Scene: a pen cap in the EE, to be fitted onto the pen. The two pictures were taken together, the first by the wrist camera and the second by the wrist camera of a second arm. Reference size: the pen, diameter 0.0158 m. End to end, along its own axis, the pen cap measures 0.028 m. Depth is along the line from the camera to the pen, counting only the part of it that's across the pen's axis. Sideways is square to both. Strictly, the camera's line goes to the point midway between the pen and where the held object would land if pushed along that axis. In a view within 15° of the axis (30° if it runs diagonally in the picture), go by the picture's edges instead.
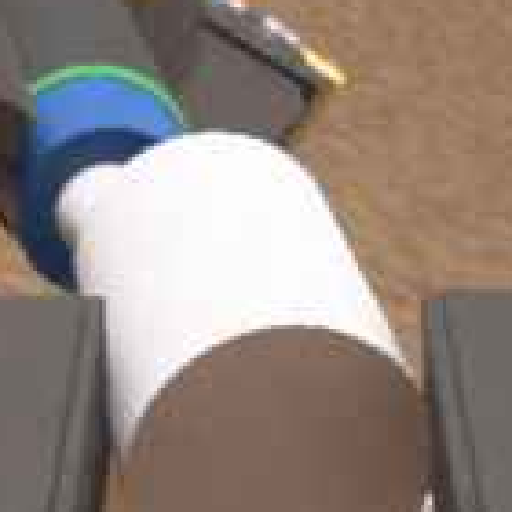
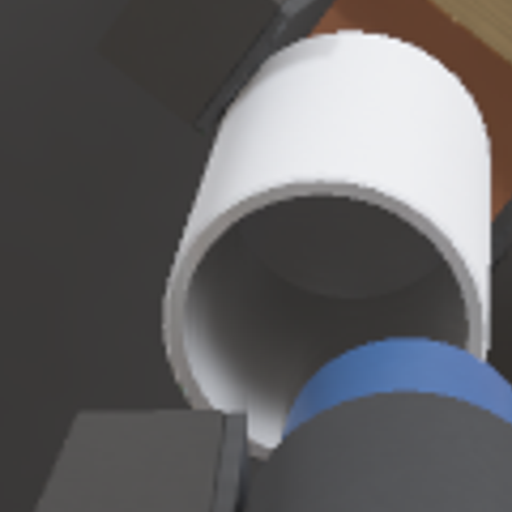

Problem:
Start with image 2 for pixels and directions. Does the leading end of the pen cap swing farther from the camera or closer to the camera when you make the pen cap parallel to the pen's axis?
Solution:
Farther
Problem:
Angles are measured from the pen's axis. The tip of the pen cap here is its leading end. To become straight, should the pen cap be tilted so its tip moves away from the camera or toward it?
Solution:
It should be tilted so its tip moves away from the camera.
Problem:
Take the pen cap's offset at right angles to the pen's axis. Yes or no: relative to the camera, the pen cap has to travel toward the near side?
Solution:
No
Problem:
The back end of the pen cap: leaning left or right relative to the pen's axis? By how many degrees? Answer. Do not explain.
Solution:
Right, 2°
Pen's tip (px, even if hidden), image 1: (118, 244)
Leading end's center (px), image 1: (204, 253)
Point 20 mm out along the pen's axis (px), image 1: (170, 381)
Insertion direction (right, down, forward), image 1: [-0.20, -0.21, 0.96]
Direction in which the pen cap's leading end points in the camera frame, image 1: [-0.16, -0.22, 0.96]
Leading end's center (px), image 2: (324, 329)
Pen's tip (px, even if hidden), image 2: (408, 404)
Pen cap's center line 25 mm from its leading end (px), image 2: (350, 178)
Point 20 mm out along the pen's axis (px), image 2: (410, 258)
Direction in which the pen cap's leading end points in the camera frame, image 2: [-0.06, 0.25, -0.97]
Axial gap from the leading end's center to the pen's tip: 0.0027 m
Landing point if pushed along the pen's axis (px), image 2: (323, 350)
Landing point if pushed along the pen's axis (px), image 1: (197, 237)
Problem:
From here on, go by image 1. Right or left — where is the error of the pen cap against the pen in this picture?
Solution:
Right
